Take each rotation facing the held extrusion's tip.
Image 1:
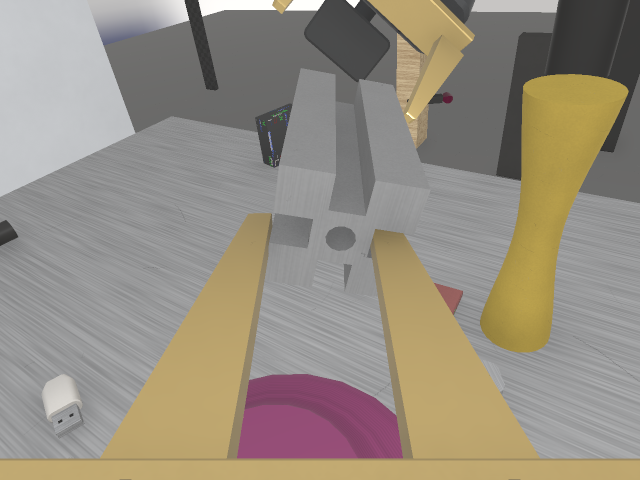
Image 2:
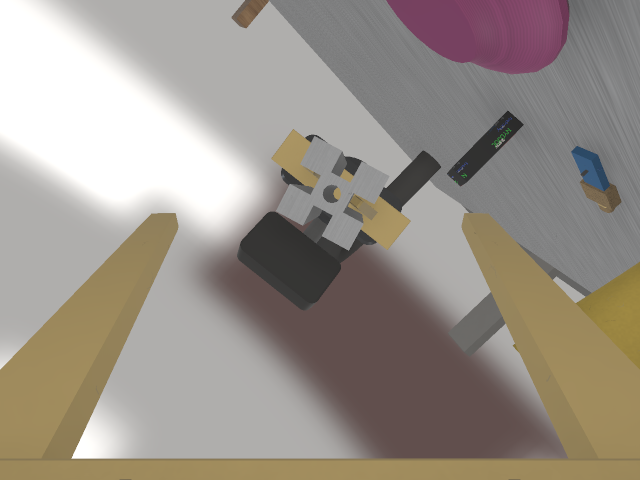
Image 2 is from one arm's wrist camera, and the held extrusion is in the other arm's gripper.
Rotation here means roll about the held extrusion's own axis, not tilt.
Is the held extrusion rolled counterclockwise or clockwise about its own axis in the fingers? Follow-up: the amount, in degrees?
10 degrees counterclockwise
